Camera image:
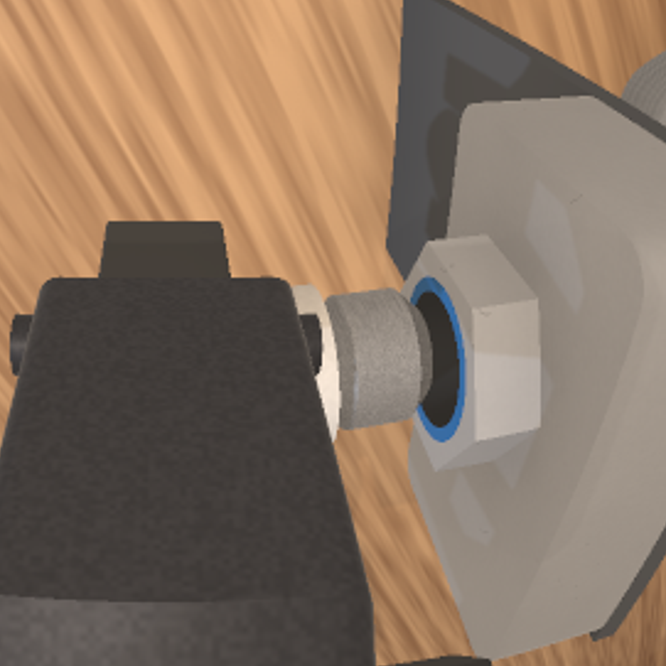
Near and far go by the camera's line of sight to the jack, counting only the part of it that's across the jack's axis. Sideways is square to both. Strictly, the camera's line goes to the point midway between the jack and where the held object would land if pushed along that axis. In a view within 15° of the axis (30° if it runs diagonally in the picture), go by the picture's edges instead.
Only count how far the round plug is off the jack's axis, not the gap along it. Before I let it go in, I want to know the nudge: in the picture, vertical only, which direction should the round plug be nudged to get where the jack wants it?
Down
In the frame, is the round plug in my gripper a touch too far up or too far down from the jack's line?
up
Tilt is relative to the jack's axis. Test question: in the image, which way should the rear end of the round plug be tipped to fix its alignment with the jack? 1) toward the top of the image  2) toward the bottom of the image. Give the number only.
1
